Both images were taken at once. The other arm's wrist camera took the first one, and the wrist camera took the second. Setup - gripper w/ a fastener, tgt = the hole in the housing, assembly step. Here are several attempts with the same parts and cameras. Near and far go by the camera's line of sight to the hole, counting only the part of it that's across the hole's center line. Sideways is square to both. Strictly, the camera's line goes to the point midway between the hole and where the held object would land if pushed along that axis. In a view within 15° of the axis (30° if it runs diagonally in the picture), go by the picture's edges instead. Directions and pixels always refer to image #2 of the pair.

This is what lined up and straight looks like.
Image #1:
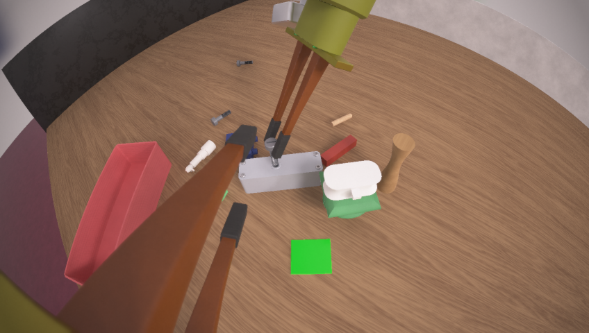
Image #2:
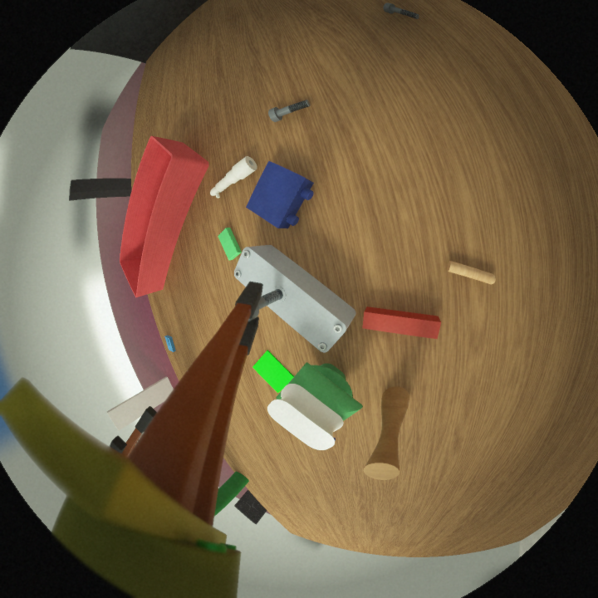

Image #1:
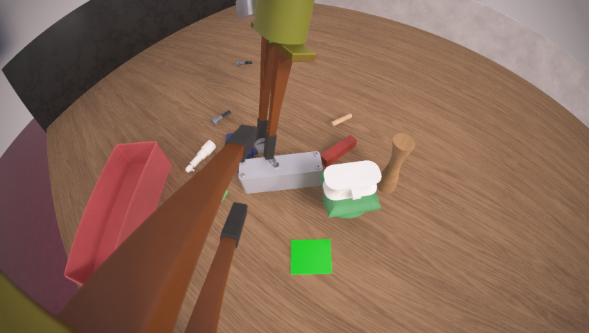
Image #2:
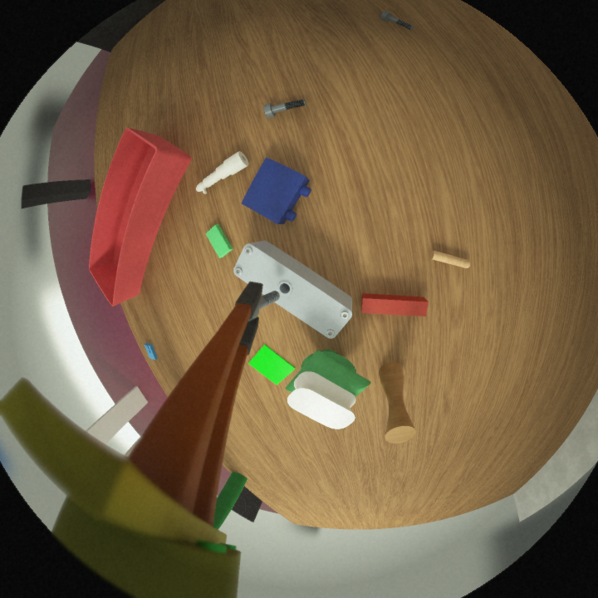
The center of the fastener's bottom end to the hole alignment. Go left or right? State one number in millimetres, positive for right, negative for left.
3.5

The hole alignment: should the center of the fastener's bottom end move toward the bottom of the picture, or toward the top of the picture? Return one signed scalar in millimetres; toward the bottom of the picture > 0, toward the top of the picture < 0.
-2.3

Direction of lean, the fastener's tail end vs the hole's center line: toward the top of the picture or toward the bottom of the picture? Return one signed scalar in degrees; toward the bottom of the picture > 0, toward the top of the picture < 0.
-2.6

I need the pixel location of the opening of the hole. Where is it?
(284, 288)

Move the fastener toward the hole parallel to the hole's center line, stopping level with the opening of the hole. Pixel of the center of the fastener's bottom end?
(280, 290)

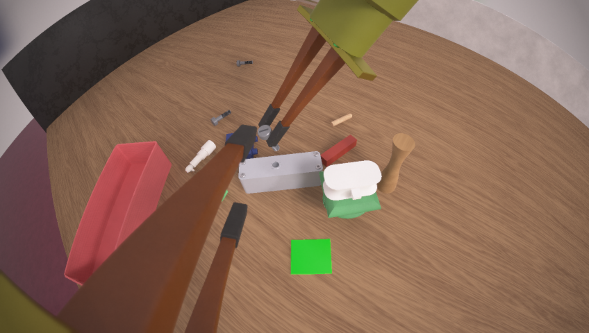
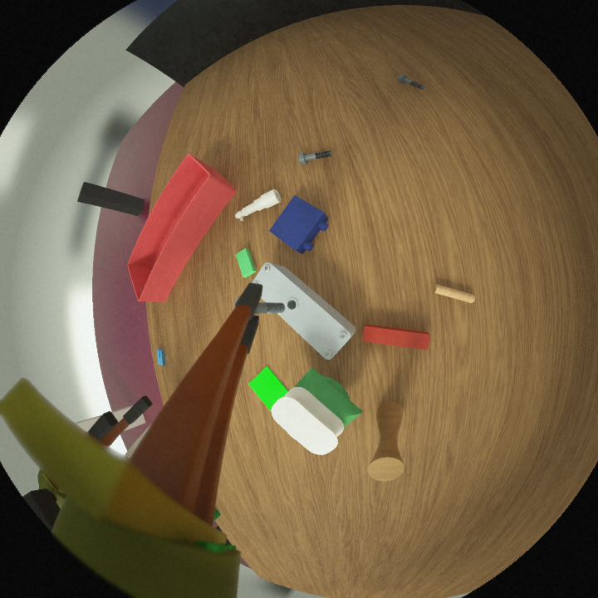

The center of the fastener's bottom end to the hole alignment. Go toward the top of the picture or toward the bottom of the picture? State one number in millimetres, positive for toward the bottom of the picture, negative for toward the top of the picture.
-2.0

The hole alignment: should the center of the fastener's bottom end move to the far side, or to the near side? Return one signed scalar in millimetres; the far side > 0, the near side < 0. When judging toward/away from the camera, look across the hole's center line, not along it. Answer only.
4.6

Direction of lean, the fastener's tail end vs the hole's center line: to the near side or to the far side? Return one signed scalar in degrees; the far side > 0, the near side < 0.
16.2

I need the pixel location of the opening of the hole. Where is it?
(291, 304)

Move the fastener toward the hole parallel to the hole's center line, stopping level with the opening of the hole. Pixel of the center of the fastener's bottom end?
(296, 306)

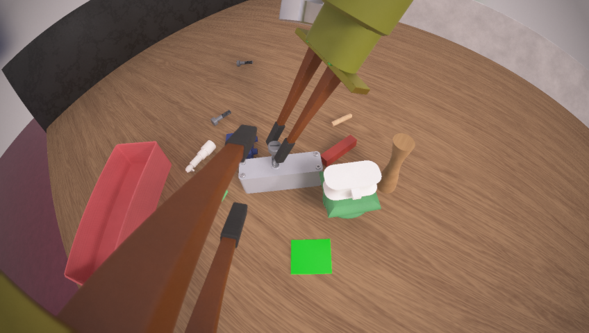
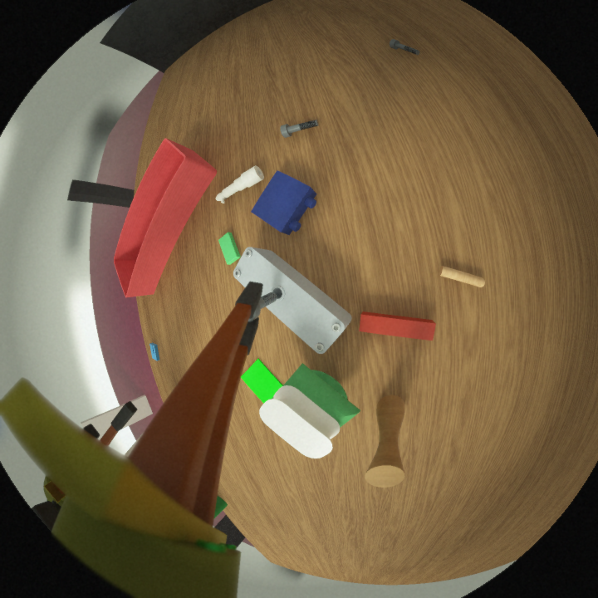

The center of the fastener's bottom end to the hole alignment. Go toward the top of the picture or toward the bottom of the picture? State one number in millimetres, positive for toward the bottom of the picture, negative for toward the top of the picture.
-2.1

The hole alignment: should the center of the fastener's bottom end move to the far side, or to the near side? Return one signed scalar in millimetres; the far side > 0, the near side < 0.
-2.4

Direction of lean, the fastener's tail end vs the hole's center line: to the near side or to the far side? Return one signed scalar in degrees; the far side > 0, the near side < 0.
-0.9

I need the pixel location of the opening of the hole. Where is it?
(277, 293)

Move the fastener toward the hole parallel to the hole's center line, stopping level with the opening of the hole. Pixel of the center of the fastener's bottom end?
(275, 296)
